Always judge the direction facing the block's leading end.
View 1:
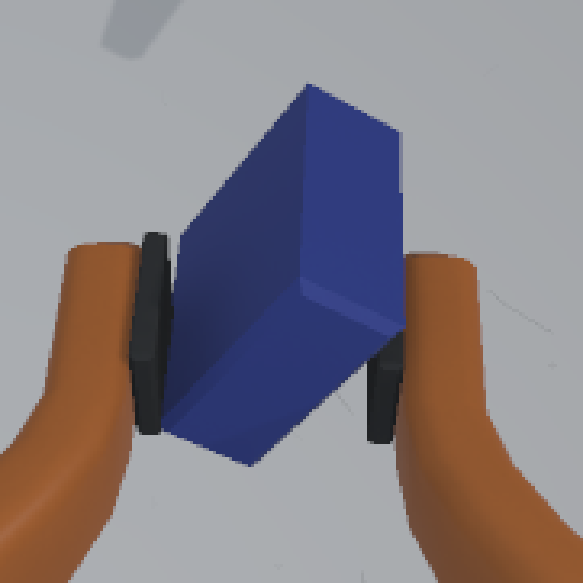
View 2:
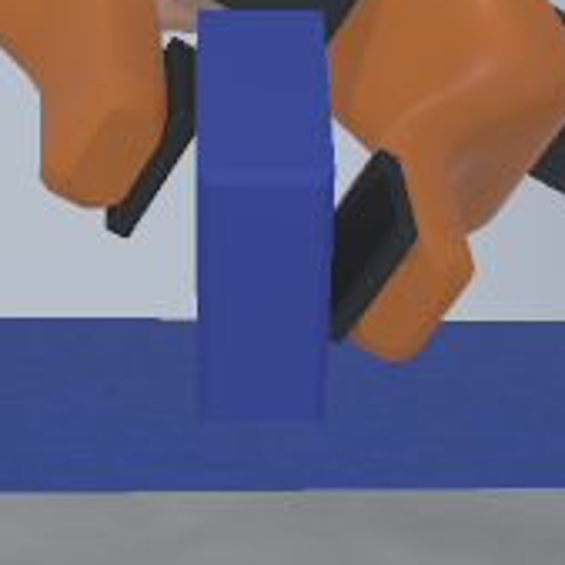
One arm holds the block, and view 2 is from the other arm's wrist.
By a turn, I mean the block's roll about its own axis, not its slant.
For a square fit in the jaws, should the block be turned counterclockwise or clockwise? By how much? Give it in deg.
31 degrees clockwise
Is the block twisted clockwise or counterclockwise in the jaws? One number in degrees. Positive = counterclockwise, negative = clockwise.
31
